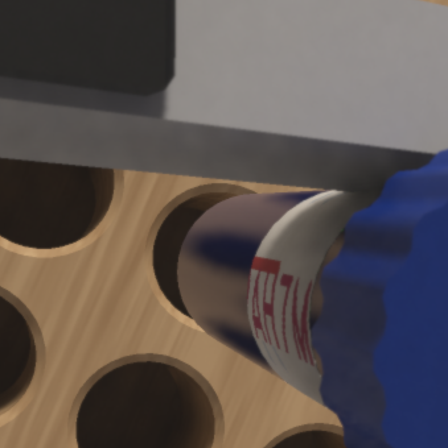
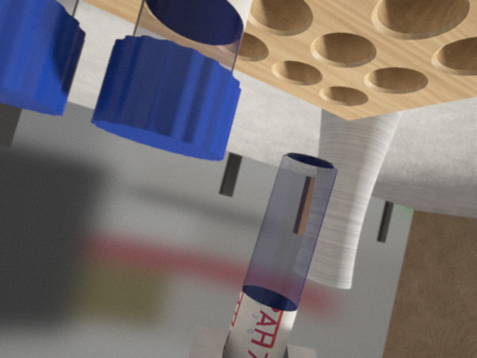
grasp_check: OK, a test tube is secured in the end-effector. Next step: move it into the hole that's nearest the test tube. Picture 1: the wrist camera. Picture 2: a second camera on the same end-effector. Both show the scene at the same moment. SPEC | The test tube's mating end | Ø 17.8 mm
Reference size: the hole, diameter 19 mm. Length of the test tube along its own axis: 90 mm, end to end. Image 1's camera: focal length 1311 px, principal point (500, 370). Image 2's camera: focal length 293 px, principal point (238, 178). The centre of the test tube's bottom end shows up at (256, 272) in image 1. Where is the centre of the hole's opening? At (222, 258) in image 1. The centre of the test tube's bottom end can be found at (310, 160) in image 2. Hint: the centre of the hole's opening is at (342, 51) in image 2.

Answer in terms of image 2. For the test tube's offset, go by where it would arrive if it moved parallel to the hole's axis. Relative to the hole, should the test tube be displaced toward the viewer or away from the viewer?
Away from the viewer
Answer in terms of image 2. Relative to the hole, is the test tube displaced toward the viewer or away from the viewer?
Toward the viewer
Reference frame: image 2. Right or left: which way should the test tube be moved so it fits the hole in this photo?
right
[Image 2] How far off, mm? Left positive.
1.8 mm
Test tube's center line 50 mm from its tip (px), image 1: (373, 302)
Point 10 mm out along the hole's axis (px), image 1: (234, 257)
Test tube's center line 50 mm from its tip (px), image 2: (264, 314)
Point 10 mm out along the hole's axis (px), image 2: (335, 80)
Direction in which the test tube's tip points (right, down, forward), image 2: [0.30, -0.95, 0.06]
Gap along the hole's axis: 38.8 mm
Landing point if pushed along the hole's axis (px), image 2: (337, 46)
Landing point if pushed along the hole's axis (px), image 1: (206, 275)
